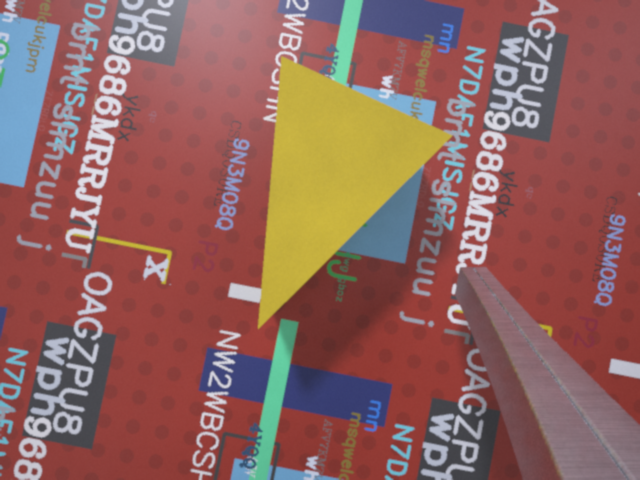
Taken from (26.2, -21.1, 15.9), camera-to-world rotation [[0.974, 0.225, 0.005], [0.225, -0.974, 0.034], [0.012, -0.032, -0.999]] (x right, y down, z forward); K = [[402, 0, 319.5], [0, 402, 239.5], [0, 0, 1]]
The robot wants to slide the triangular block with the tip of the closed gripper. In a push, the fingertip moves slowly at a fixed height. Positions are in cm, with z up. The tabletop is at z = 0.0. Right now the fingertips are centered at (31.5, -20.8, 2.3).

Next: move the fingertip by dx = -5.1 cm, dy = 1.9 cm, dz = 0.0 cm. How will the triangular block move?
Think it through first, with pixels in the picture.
The push goes from (468, 279) to (334, 189).
In the picture, it goes mostly left.
The center of mass is at (328, 183).
The push's line passes through the center of mass.
Pushing left, through the center of mass, slides it with almost no turn.
Answer: It slides along with almost no turn.
